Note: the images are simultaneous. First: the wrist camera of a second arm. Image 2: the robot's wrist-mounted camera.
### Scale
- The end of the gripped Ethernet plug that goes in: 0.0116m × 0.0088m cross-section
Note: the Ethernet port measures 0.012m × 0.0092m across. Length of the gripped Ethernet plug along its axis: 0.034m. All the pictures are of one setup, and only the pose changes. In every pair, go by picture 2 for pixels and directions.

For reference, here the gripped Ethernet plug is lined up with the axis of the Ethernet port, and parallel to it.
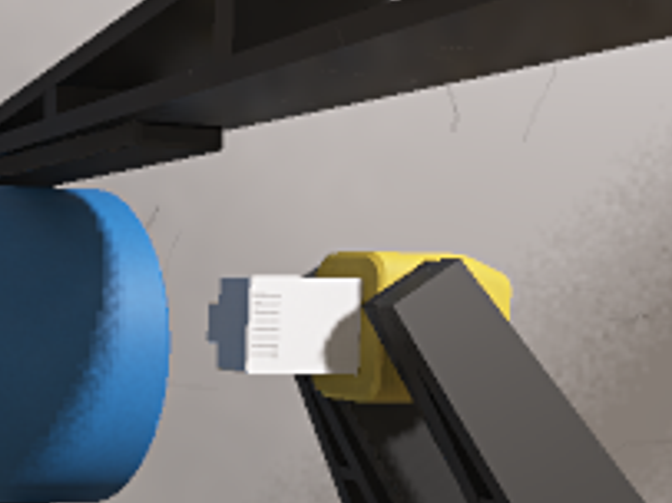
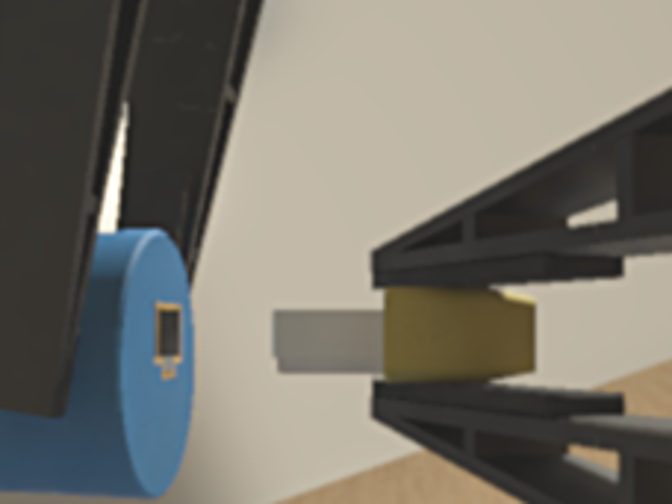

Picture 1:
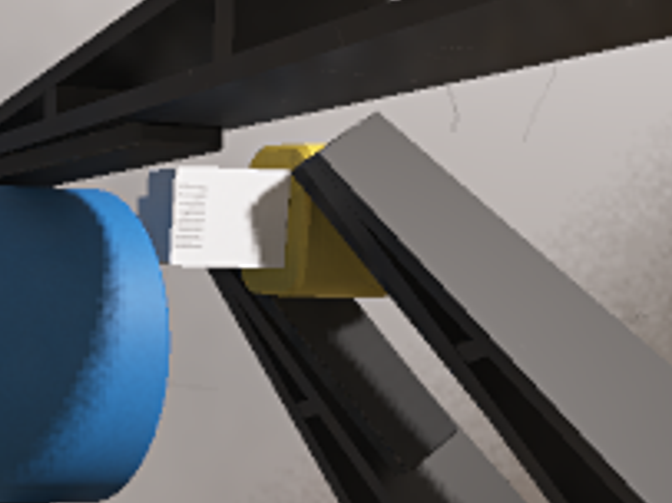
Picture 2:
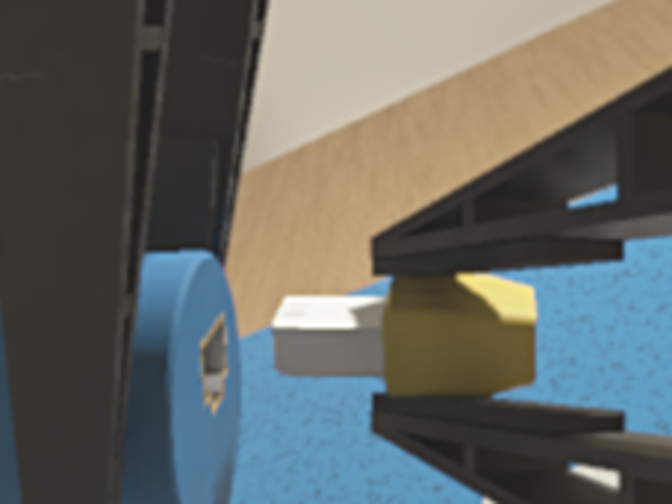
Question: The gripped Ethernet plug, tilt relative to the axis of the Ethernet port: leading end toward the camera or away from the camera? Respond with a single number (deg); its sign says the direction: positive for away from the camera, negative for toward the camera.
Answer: 0
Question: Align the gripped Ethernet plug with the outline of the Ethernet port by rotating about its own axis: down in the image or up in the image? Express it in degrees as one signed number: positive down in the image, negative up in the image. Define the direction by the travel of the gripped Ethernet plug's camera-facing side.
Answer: -3
